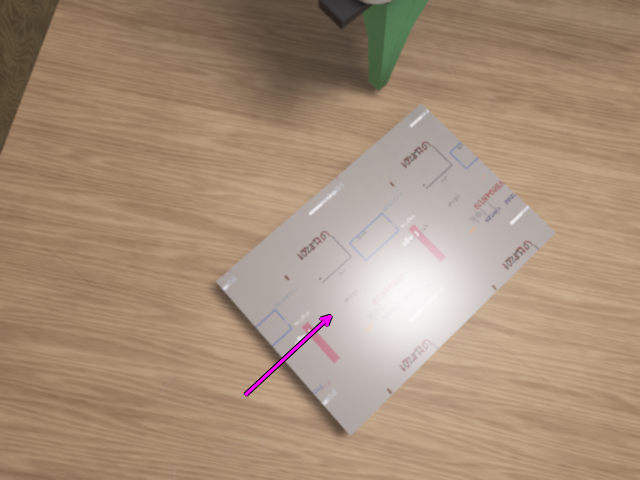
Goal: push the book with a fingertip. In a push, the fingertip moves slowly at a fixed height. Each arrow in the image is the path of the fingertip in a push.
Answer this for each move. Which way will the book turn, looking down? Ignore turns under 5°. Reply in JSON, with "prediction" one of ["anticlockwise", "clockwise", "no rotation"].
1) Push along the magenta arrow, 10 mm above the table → {"prediction": "no rotation"}
